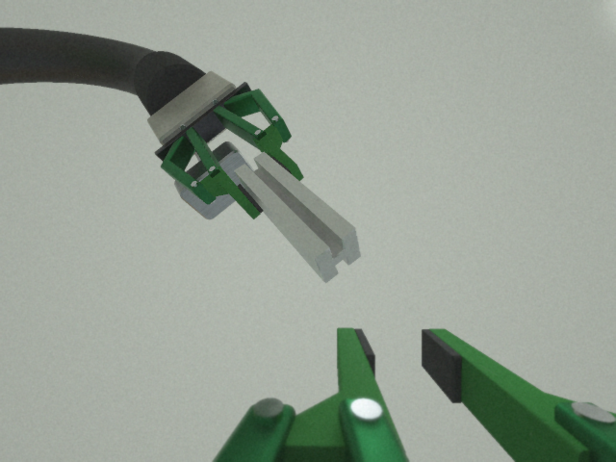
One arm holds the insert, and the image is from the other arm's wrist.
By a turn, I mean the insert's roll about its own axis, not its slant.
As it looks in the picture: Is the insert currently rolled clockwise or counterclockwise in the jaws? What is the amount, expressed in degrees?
7.8° clockwise

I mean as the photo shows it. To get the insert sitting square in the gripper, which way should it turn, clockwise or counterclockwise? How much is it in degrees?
7.8° counterclockwise

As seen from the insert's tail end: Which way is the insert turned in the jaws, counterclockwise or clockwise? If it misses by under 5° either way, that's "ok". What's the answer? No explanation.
Counterclockwise
